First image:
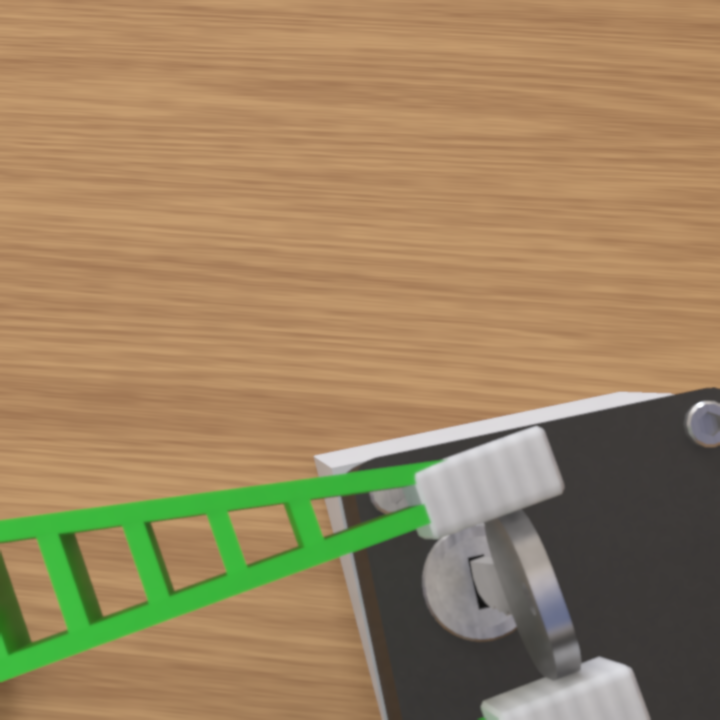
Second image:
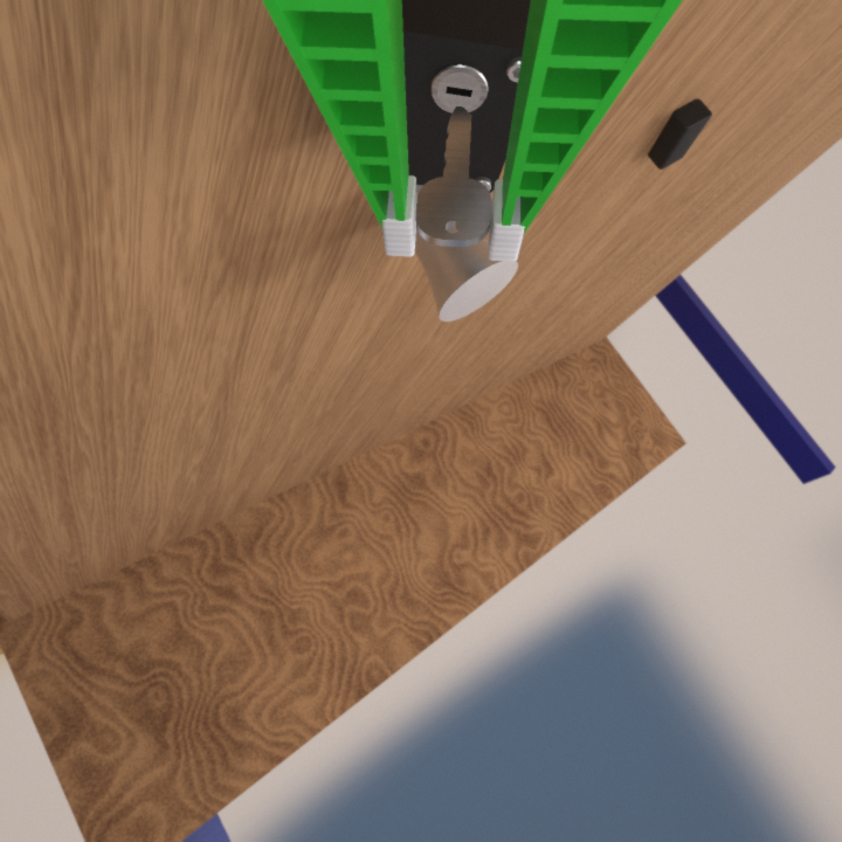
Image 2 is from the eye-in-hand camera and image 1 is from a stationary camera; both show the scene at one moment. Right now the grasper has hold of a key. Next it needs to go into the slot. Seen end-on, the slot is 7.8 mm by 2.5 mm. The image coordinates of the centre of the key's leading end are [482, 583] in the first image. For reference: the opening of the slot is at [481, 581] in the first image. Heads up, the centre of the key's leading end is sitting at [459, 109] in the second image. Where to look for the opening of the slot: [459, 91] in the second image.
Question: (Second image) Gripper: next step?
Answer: Twist the key 8° clockwise, as seen from its back end. Move the key 1.0 mm to the far side. Then slide it straight in.
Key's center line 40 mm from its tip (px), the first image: [537, 593]
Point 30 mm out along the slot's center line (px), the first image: [518, 589]
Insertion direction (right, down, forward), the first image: [-0.08, 0.11, 0.99]
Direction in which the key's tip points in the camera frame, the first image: [-0.08, 0.11, 0.99]
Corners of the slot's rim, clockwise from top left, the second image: [447, 86], [472, 90], [471, 97], [445, 93]
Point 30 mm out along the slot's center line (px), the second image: [454, 172]
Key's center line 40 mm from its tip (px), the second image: [452, 223]
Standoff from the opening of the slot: 7.9 mm
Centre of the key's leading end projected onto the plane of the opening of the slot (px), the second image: [460, 88]
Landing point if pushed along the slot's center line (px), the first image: [474, 581]
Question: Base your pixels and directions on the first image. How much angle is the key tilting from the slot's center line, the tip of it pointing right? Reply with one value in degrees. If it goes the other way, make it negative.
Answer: 0
